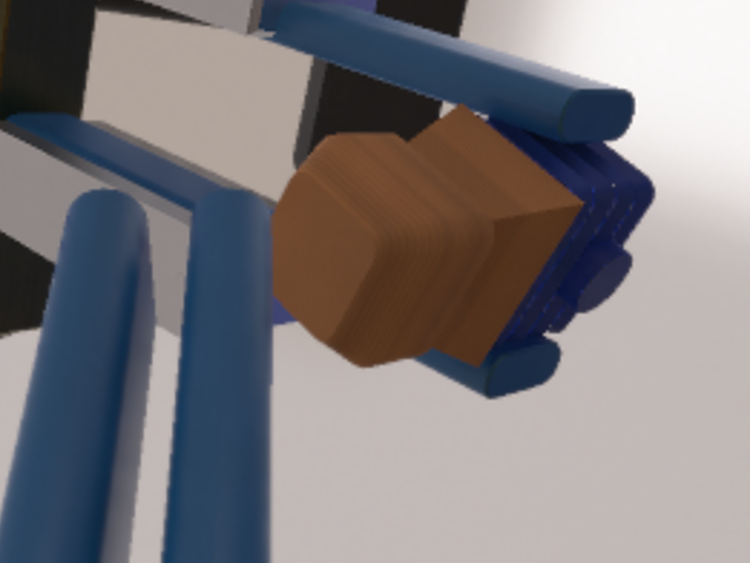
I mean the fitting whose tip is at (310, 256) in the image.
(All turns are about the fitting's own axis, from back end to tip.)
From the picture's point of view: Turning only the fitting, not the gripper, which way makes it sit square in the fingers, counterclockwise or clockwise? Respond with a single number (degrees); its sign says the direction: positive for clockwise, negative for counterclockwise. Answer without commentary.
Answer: -17.5
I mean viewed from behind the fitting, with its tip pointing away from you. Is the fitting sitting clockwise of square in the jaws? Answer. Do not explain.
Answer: No
